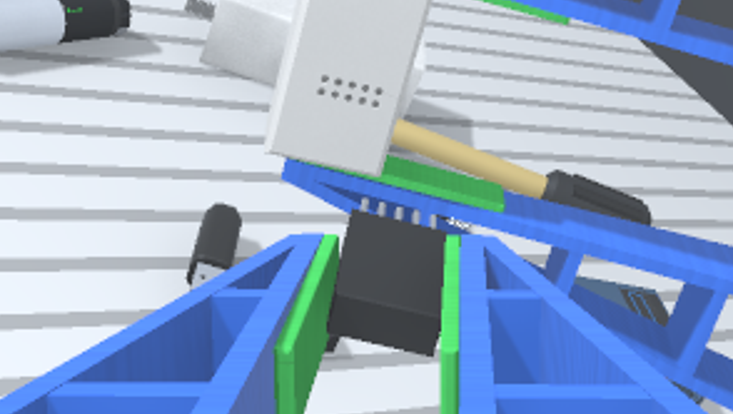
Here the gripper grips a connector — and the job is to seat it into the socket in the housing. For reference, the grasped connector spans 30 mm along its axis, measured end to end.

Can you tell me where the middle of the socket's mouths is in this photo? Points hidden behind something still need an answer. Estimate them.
[350, 91]
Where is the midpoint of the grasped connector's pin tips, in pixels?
[397, 217]
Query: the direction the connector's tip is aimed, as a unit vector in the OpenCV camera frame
[0.00, -0.40, 0.92]
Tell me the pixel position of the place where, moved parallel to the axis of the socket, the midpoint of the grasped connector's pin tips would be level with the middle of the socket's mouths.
[379, 90]
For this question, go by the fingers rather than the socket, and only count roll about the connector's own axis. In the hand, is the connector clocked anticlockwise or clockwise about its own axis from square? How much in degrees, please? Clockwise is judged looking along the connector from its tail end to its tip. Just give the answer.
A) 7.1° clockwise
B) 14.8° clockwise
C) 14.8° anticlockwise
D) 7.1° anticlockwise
B
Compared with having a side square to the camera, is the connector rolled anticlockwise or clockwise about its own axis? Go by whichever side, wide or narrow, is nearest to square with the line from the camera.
clockwise
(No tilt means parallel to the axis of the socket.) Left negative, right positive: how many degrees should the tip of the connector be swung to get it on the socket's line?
-6.6°
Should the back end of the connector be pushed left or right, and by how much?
Right, 6.6°
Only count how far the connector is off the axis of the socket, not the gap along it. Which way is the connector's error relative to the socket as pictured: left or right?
Right
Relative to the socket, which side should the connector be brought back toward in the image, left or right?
Left
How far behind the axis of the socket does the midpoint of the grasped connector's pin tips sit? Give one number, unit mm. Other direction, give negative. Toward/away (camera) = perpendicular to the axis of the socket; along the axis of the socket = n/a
0.4
